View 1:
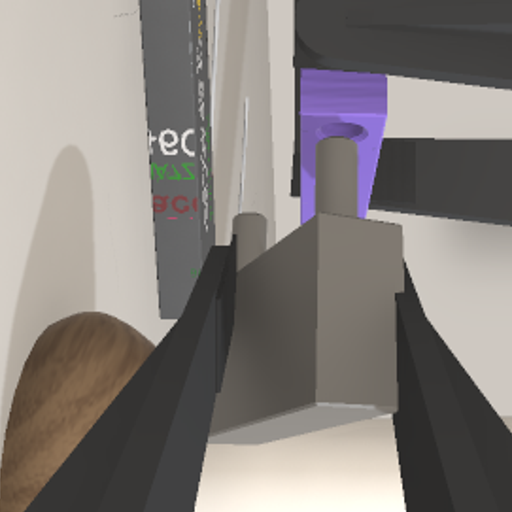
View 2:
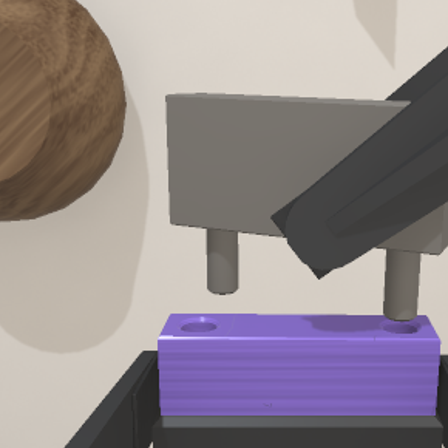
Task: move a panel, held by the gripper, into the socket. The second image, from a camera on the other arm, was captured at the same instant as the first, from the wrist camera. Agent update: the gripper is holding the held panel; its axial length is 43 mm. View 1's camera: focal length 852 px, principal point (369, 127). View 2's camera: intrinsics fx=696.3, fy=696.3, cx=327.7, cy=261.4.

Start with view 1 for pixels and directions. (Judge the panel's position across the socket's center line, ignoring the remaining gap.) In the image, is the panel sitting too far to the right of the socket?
No
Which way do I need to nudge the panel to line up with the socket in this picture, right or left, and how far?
Right, 8.9 mm
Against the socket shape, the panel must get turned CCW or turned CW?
CCW
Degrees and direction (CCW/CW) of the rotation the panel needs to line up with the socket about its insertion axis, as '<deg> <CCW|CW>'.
23 CCW
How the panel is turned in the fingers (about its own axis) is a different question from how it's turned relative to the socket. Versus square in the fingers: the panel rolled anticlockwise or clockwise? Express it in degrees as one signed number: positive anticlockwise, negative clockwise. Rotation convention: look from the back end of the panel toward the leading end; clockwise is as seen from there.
-23
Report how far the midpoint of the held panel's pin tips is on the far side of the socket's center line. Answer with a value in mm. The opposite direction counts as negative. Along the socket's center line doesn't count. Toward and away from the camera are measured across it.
-1.6
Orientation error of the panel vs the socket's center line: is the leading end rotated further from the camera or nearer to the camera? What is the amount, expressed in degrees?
0°
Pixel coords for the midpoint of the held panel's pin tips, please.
(289, 183)
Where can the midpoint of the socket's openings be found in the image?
(337, 179)
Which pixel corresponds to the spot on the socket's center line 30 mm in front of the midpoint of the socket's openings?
(336, 340)
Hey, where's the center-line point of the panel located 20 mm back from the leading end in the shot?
(285, 290)
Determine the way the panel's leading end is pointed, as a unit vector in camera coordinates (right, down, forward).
[-0.01, -0.90, 0.43]
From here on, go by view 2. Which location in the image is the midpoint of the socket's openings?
(300, 325)
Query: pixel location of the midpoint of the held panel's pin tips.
(307, 303)
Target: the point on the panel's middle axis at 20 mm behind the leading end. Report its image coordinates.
(309, 211)
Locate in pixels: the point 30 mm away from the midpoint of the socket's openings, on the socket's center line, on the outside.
(302, 178)
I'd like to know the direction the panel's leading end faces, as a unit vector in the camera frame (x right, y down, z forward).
[-0.03, 0.96, 0.26]
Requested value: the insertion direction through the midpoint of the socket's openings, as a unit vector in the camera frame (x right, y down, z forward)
[-0.03, 0.96, 0.26]
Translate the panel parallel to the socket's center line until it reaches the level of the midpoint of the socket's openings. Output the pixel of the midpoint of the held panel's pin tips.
(307, 310)
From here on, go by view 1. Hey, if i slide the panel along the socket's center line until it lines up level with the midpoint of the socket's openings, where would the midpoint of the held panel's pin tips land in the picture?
(289, 175)
